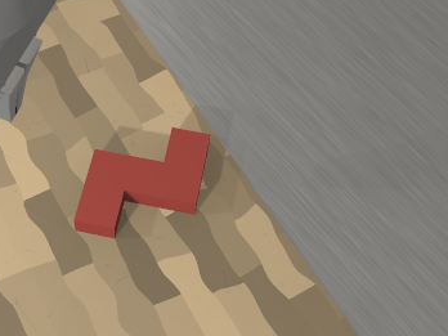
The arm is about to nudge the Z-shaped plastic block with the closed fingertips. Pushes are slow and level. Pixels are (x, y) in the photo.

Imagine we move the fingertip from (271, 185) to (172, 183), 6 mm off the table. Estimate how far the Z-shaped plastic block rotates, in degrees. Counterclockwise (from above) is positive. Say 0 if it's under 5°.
0
